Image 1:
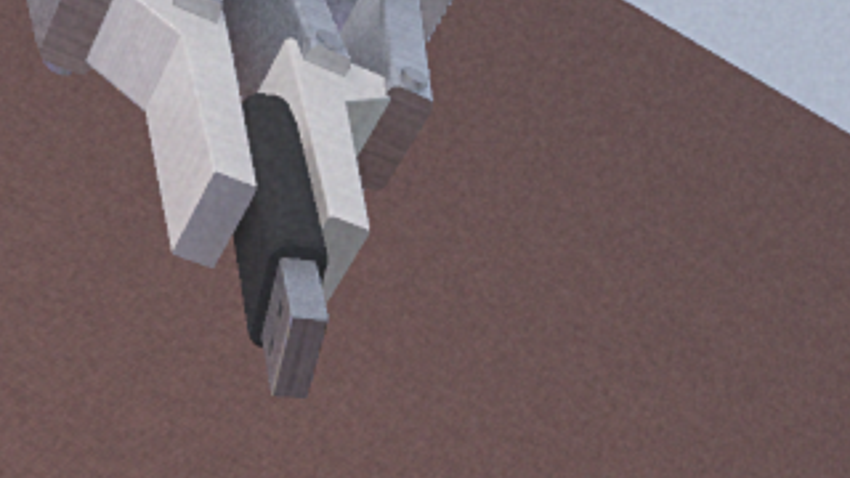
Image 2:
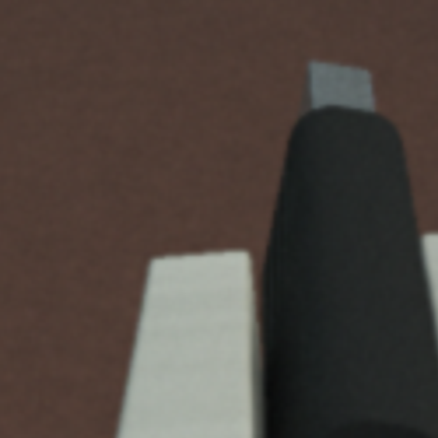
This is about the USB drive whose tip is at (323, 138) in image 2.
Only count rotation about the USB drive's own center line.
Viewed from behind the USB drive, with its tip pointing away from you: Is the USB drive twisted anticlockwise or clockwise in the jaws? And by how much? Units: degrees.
Clockwise, 15 degrees
